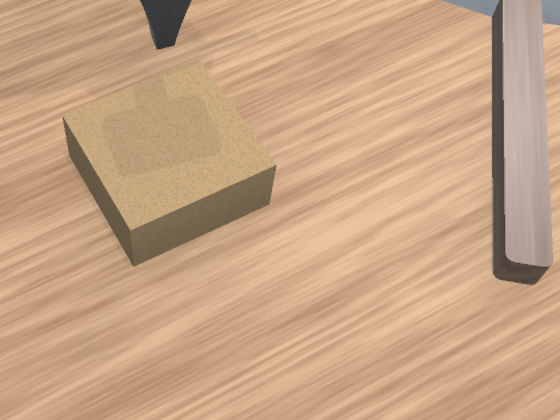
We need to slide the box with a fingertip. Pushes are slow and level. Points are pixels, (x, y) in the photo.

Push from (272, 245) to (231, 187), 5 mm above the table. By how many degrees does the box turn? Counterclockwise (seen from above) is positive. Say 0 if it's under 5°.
14
